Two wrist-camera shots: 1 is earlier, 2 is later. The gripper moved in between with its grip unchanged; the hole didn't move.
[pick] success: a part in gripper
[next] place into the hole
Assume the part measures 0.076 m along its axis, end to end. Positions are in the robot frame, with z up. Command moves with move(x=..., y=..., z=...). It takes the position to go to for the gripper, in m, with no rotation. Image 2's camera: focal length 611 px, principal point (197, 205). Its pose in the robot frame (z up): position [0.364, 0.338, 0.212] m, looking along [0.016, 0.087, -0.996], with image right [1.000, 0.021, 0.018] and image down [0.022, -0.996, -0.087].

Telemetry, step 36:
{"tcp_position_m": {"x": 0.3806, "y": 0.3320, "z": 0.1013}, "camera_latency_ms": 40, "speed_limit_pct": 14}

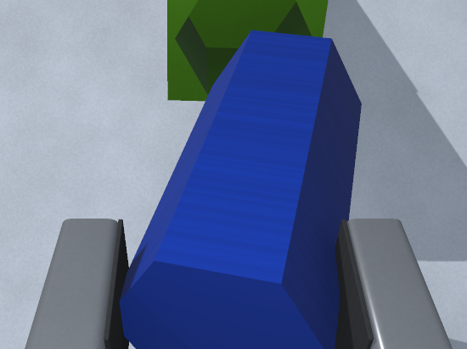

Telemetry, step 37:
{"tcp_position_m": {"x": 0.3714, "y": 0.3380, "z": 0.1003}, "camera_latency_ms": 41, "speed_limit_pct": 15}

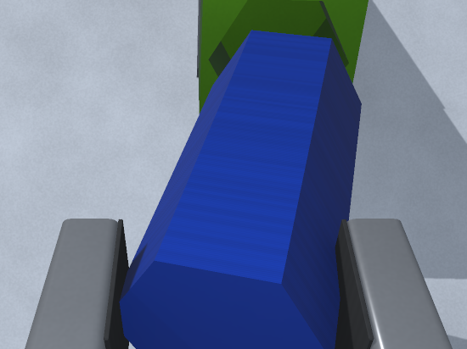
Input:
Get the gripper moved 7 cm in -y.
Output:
move(x=0.3714, y=0.2680, z=0.1003)
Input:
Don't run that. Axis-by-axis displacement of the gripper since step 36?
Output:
{"x": -0.0092, "y": 0.0060, "z": -0.0010}
